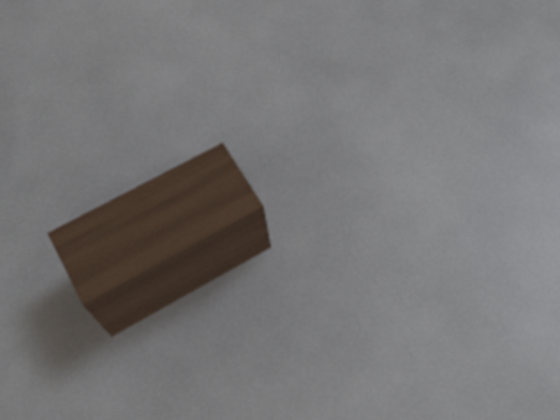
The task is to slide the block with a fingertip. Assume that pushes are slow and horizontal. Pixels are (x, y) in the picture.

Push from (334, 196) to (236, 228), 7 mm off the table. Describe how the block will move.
It slides along with almost no turn.
